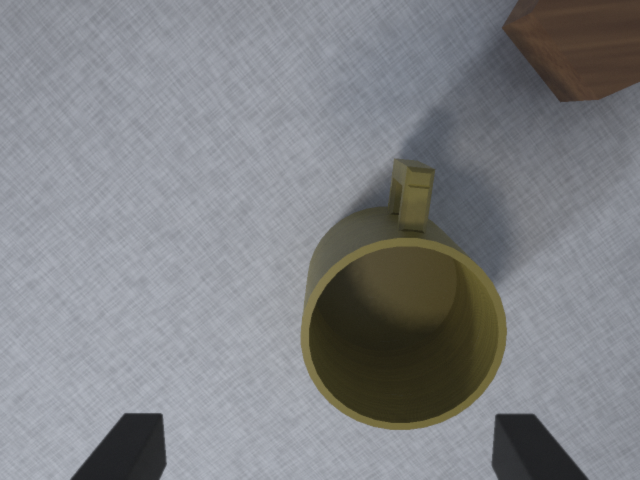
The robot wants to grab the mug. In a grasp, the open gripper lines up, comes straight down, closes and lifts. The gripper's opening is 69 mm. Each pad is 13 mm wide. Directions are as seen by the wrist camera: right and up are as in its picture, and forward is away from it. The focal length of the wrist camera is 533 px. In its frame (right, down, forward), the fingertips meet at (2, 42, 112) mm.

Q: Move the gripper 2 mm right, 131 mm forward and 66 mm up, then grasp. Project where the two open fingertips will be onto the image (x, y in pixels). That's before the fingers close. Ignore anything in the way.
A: (251, 187) and (403, 186)

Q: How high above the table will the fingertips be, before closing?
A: 50 mm

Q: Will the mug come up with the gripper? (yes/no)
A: no

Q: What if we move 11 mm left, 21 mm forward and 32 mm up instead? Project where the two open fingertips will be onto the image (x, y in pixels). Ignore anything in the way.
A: (146, 282) and (421, 282)

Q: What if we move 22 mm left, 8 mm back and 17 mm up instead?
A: (40, 367) and (392, 367)

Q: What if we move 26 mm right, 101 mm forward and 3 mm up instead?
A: (304, 339) and (477, 339)

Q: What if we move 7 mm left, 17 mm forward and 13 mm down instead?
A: (155, 466) and (439, 467)
